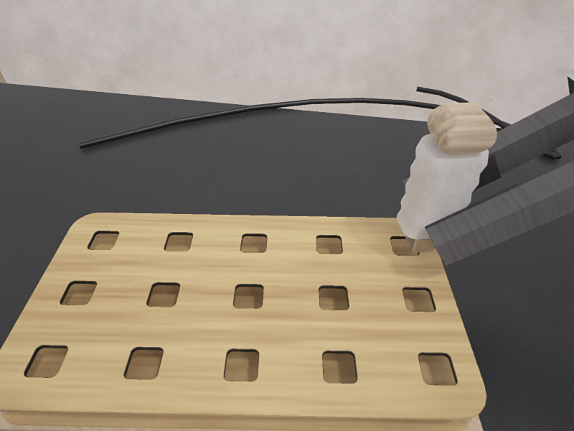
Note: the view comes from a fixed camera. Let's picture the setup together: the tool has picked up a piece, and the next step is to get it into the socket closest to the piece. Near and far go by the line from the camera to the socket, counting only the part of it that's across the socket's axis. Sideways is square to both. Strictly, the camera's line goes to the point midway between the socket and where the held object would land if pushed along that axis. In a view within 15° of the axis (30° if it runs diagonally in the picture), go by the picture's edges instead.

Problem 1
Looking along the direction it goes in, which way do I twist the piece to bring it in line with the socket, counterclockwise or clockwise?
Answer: Twist it 7° clockwise.
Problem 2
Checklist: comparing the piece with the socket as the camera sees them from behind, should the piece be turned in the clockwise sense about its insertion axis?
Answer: Yes
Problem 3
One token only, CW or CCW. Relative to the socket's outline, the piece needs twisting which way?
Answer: CW
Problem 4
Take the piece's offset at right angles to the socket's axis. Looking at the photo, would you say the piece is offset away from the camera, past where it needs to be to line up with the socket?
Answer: No
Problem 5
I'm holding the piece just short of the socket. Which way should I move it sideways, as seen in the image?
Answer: Left.
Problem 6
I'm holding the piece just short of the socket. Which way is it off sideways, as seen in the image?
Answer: Right.
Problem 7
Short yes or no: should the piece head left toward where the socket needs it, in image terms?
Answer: Yes
